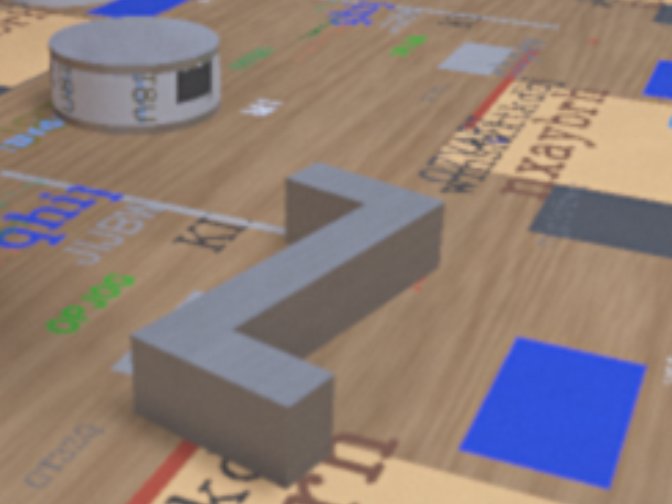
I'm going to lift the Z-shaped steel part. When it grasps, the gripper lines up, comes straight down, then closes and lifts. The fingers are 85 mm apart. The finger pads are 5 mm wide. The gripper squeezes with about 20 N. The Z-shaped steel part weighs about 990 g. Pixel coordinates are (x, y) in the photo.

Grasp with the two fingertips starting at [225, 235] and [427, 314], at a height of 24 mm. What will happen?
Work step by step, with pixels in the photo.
Way in: clear.
The fingers overlap it by 4 mm from their tips.
Width at the pads: 20 mm
Once gripped, the pads press on it head-on.
Weight: about 990 g
Center of mass: [305, 296], 2 mm horizontally from the middle of where it's gripped
The pads can hold that.
Answer: It's held firmly, and lifts cleanly.
